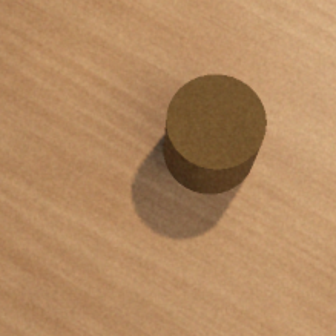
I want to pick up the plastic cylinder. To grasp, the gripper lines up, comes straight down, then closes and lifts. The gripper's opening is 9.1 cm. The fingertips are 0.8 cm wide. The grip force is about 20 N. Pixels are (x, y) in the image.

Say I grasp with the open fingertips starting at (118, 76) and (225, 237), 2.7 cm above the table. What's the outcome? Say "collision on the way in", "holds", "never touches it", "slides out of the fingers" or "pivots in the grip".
slides out of the fingers
